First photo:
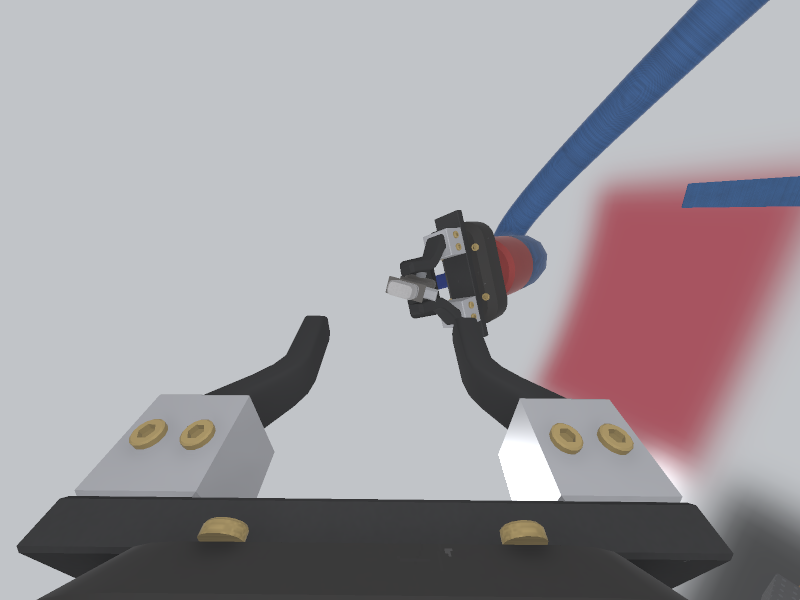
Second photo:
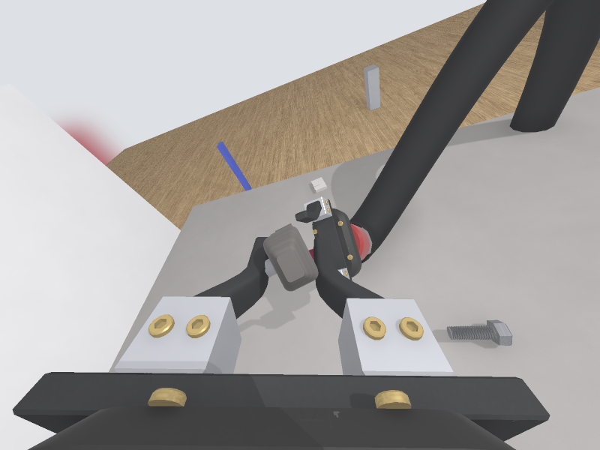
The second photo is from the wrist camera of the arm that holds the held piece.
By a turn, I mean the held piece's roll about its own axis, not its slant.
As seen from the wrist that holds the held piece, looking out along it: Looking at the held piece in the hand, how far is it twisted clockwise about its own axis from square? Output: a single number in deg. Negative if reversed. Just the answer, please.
-27

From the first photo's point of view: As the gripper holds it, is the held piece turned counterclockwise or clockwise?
clockwise

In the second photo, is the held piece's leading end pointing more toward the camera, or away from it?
away

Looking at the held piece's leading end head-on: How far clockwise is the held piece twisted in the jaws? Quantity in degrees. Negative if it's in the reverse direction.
27
